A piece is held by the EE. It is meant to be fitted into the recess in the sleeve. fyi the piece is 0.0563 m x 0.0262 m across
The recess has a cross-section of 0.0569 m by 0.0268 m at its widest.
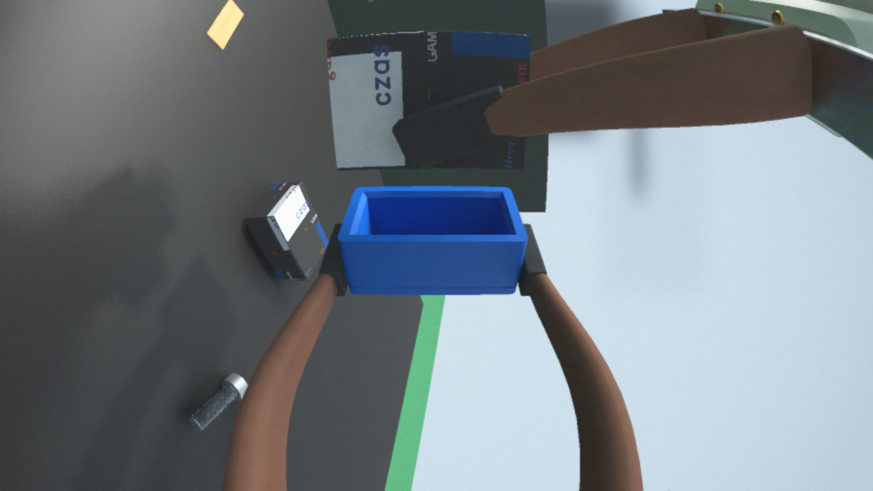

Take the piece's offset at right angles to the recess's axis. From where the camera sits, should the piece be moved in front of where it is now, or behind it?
behind

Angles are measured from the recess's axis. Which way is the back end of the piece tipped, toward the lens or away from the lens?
Away from the lens

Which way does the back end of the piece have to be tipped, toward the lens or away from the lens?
Toward the lens

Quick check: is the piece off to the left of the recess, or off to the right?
It's off to the left.
